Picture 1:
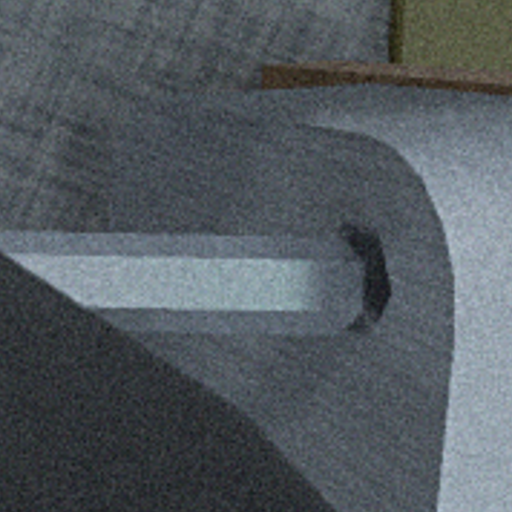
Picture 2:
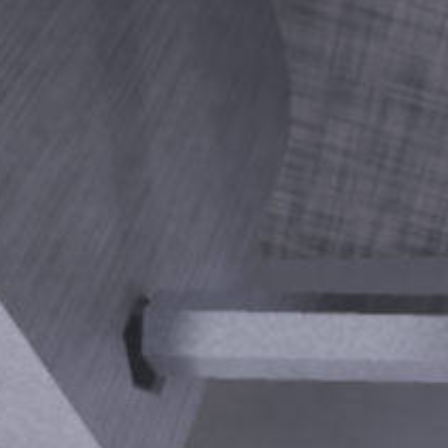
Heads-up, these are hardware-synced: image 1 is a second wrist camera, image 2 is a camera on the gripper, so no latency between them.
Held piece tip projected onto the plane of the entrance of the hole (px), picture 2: (149, 333)
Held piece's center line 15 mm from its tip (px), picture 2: (323, 336)
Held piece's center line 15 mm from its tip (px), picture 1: (149, 282)
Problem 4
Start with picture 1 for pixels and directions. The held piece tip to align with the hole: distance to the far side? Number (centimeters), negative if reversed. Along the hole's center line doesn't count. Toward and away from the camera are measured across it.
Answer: -0.10
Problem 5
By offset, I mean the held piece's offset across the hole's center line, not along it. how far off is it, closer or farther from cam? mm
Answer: farther, 1.0 mm
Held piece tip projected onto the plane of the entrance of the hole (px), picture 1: (349, 286)
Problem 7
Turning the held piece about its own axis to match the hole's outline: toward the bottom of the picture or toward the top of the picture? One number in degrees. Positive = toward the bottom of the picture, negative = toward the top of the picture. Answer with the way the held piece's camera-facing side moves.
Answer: -17
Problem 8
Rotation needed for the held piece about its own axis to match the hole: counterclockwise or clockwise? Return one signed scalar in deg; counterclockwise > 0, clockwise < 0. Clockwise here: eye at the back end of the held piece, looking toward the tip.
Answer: 17
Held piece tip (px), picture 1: (343, 286)
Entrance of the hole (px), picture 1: (356, 279)
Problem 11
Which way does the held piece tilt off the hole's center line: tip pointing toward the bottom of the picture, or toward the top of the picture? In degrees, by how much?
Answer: Down, 5°
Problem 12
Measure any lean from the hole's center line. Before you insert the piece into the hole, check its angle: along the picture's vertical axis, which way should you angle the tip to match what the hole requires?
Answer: Up
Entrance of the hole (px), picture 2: (149, 346)
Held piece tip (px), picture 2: (153, 333)
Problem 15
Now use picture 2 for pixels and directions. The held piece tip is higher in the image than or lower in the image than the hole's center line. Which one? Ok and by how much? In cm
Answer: Higher, 0.11 cm
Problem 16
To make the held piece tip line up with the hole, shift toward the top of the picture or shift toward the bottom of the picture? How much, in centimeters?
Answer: Down, 0.11 cm
